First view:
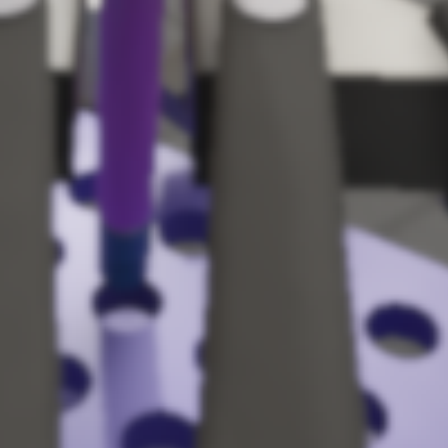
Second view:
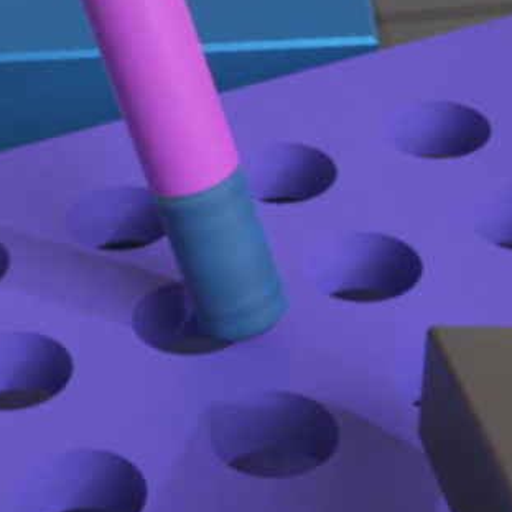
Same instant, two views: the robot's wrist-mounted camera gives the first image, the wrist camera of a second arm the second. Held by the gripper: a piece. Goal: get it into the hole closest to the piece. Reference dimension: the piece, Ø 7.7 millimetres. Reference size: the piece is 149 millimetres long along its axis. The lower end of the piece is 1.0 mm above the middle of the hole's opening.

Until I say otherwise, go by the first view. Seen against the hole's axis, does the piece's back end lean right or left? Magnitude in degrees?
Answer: Right, 1°
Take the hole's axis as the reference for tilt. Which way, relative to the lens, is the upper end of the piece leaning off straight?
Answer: Toward the lens
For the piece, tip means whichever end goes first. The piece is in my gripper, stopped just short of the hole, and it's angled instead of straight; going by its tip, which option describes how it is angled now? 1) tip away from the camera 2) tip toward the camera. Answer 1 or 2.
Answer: 1
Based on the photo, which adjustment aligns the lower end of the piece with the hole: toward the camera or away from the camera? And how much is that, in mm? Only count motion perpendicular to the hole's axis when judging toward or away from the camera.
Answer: Toward, 5 mm
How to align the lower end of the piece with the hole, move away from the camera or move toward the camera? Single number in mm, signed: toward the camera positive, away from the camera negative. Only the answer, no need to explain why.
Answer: 5
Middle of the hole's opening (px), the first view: [126, 301]
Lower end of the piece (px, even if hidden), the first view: [122, 268]
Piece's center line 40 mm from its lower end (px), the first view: [129, 84]
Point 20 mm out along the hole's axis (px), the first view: [127, 178]
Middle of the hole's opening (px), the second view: [191, 317]
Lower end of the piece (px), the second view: [246, 323]
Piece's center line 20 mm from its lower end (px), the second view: [173, 117]
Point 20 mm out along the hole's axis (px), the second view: [181, 122]
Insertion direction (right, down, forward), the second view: [0.08, 0.81, 0.59]
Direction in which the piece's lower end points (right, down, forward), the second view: [0.33, 0.84, 0.42]
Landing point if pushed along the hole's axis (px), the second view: [247, 332]
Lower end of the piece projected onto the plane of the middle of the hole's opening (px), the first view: [122, 274]
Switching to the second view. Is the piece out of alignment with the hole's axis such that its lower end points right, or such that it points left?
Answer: Right
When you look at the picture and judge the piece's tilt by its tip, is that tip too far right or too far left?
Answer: The tip is too far right.
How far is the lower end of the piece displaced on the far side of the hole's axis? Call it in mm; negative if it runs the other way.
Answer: -2
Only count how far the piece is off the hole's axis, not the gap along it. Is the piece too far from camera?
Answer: No
